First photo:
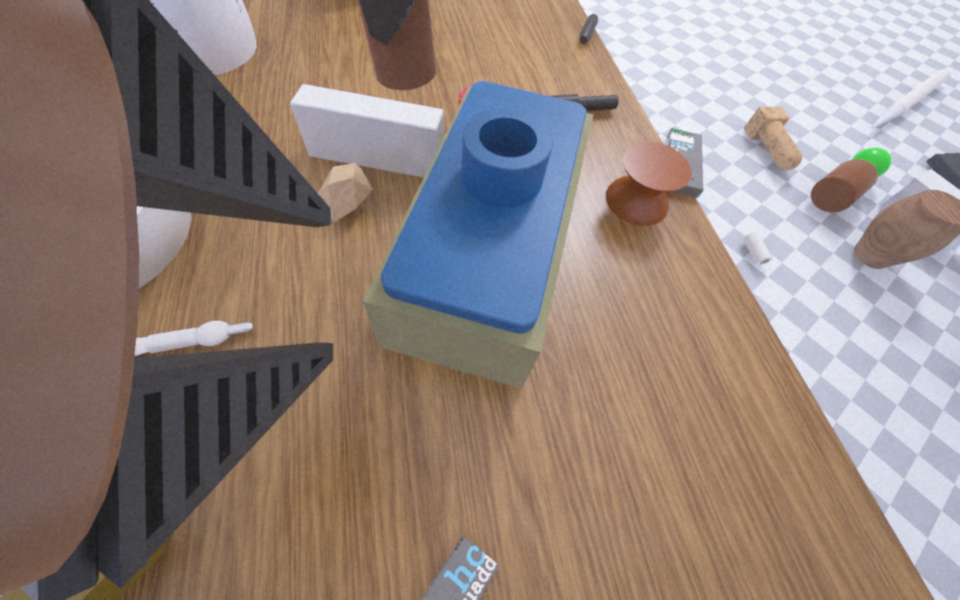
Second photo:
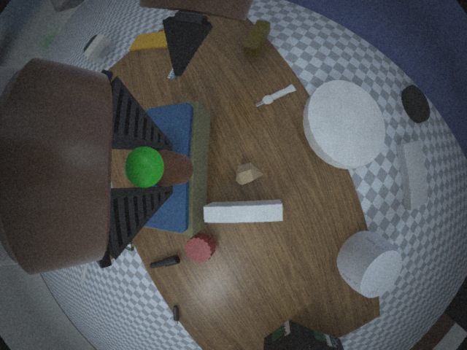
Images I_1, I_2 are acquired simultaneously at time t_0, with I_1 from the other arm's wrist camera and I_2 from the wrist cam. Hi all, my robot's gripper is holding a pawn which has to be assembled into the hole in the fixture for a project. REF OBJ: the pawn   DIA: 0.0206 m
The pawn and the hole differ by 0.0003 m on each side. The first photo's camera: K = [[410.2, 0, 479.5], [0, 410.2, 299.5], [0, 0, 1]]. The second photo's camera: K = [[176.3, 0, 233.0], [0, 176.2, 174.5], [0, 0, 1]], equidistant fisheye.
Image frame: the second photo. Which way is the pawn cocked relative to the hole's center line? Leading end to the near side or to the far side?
far side

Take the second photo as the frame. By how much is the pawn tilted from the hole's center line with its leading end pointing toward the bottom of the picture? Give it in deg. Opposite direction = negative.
-1.1

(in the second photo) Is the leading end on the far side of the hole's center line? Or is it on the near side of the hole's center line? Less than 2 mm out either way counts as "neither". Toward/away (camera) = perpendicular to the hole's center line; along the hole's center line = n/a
near side
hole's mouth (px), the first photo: (508, 136)
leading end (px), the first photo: (406, 74)
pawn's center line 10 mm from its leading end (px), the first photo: (401, 42)
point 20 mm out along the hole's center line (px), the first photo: (516, 84)
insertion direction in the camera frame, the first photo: [-0.07, 0.49, 0.87]
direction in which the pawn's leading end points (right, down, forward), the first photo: [0.03, 0.54, 0.84]
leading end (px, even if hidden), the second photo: (179, 169)
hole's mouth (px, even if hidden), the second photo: (148, 166)
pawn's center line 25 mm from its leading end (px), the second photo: (163, 168)
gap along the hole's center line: 13 mm
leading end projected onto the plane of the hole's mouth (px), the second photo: (187, 170)
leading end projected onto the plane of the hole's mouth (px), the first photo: (409, 109)
